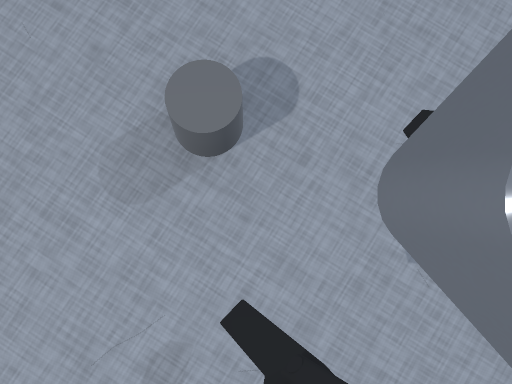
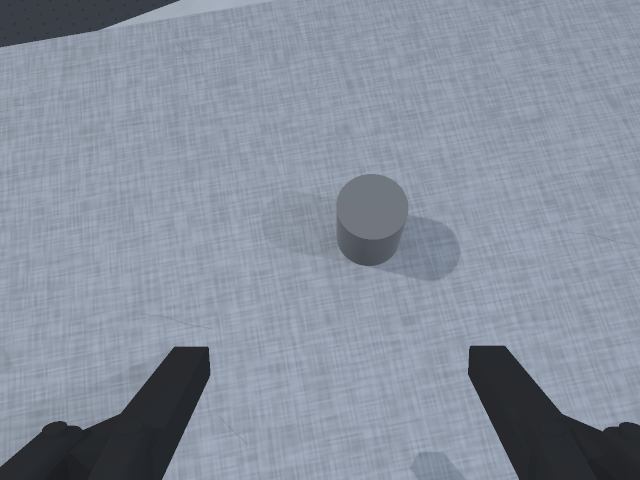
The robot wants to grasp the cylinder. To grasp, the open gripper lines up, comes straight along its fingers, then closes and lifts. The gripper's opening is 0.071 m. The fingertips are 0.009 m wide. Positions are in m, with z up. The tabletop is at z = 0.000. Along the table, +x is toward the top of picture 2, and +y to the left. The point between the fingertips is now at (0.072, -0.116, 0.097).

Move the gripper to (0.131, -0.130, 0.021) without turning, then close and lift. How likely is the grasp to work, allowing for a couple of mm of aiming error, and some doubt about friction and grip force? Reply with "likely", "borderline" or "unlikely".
unlikely
